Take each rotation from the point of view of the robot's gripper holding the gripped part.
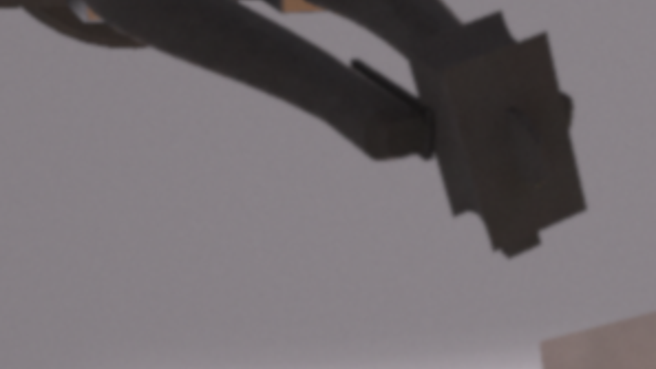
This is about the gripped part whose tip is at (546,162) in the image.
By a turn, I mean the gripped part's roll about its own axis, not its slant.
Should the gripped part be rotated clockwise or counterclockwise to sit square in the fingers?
counterclockwise
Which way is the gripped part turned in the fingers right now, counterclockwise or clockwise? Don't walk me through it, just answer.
clockwise
